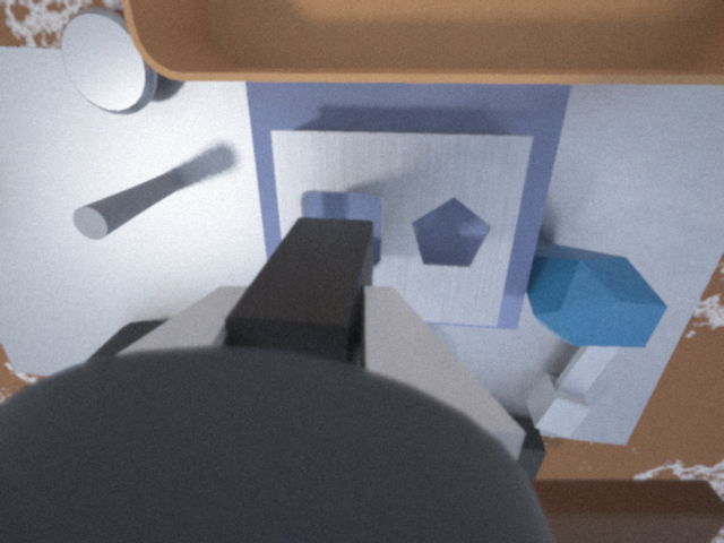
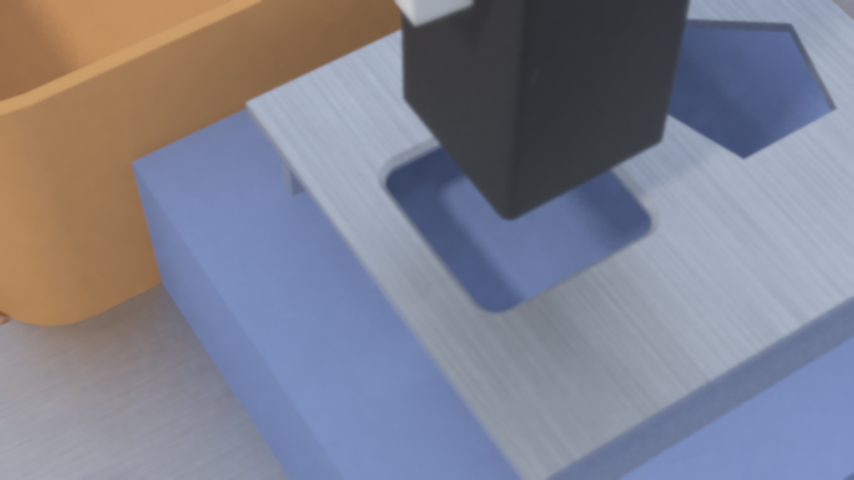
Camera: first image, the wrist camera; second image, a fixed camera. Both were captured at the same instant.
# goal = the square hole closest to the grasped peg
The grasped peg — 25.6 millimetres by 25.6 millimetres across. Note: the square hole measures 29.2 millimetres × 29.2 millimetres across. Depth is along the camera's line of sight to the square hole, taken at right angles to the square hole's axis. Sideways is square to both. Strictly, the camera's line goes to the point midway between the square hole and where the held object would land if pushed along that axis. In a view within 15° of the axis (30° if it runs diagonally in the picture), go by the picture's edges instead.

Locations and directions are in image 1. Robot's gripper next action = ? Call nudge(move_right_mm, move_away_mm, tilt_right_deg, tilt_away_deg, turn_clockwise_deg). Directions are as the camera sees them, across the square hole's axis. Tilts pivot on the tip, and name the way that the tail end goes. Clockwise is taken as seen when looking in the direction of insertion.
nudge(-0.9, -0.5, 0, 0, 0)
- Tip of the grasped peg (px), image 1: (335, 254)
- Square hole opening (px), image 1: (342, 231)
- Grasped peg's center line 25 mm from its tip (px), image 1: (320, 291)
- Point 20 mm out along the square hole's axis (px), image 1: (333, 253)
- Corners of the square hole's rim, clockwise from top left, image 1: (302, 192), (382, 195), (380, 267), (307, 263)
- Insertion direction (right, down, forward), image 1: [0.12, -0.47, 0.87]
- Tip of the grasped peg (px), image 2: (531, 115)
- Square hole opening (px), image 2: (517, 196)
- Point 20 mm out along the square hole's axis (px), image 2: (524, 104)
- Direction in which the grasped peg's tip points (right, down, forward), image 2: [0.00, 0.57, 0.82]
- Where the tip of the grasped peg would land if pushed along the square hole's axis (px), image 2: (524, 198)
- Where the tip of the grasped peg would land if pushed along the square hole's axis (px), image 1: (344, 233)
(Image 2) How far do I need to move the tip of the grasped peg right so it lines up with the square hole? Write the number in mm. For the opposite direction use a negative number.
-1.0
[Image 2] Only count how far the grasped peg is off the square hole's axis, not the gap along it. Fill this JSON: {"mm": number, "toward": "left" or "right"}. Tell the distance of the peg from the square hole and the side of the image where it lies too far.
{"mm": 1.0, "toward": "right"}
